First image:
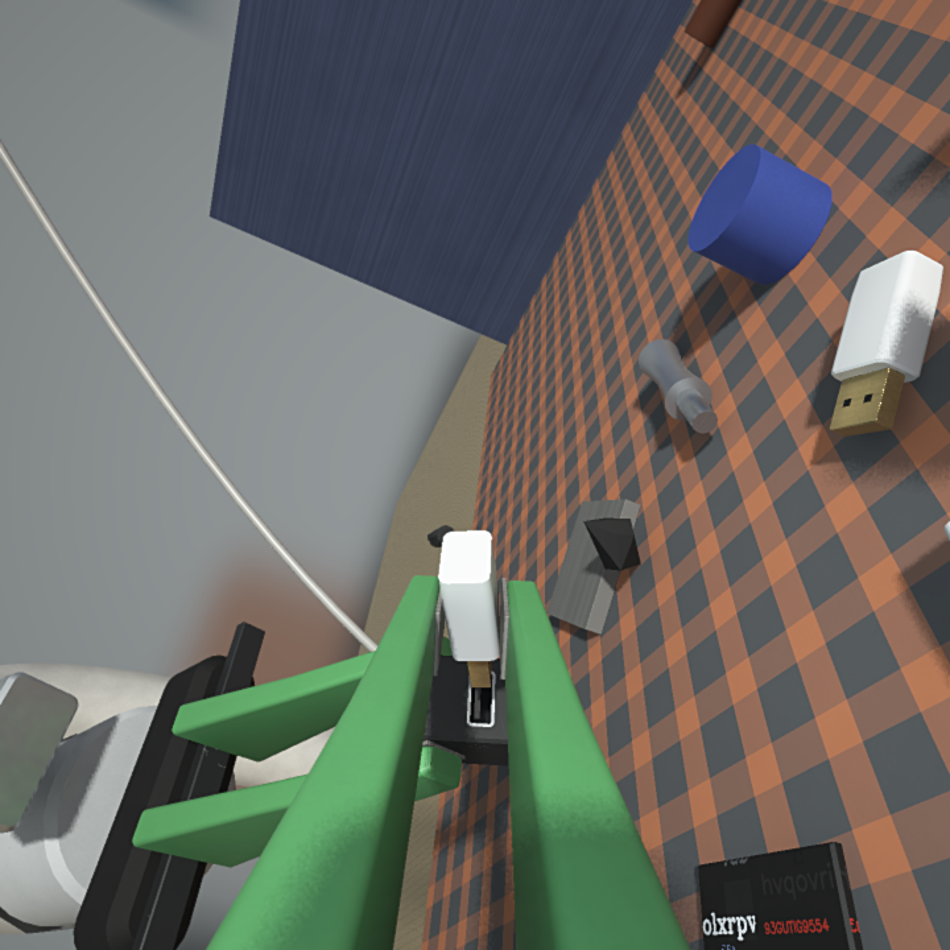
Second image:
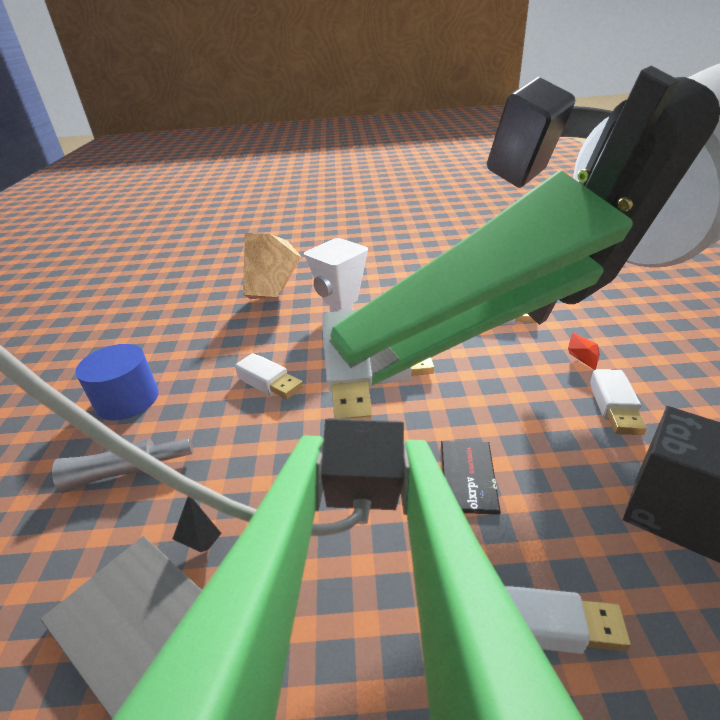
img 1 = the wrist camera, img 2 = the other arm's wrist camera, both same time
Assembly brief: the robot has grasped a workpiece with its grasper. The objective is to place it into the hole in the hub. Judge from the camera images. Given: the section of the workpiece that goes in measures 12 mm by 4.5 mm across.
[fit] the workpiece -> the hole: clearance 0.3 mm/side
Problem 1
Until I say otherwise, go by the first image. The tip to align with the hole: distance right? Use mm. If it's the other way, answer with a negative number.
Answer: 1
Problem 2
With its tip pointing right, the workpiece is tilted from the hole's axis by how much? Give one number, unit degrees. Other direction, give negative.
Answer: 8
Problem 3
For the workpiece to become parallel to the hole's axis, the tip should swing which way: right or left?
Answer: Left
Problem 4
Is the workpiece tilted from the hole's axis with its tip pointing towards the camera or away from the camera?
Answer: Towards
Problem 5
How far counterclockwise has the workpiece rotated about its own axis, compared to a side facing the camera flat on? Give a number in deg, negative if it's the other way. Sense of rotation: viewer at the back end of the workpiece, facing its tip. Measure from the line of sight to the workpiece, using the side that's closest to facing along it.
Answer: -10
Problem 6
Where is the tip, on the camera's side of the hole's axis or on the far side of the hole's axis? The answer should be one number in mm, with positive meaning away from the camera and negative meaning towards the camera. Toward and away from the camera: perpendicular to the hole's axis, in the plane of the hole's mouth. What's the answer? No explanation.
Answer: 4
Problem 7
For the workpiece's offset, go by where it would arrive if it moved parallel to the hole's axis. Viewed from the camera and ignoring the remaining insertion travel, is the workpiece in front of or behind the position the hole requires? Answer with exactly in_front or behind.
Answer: behind
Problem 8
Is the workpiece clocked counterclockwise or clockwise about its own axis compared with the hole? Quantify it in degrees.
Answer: 0°
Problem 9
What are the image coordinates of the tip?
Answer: (482, 665)
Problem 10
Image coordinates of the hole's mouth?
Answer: (481, 697)
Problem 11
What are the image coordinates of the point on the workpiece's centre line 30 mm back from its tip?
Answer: (469, 580)
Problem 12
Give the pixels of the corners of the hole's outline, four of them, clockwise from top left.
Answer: (472, 672), (492, 673), (491, 724), (469, 723)
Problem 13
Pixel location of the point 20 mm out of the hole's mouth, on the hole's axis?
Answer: (484, 660)
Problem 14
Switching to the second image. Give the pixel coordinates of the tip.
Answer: (353, 419)
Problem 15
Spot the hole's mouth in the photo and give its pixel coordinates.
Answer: (364, 449)
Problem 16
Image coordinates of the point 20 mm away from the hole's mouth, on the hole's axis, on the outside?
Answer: (366, 392)
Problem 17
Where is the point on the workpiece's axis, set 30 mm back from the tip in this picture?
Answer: (344, 336)
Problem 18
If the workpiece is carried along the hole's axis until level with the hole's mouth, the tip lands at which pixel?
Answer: (351, 448)
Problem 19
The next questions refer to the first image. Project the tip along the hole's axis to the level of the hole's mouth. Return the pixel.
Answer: (480, 682)
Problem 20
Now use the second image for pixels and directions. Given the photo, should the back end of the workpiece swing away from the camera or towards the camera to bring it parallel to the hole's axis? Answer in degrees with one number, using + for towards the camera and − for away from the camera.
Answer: -7
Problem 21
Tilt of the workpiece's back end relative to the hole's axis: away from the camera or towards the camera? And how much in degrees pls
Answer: Towards, 7°
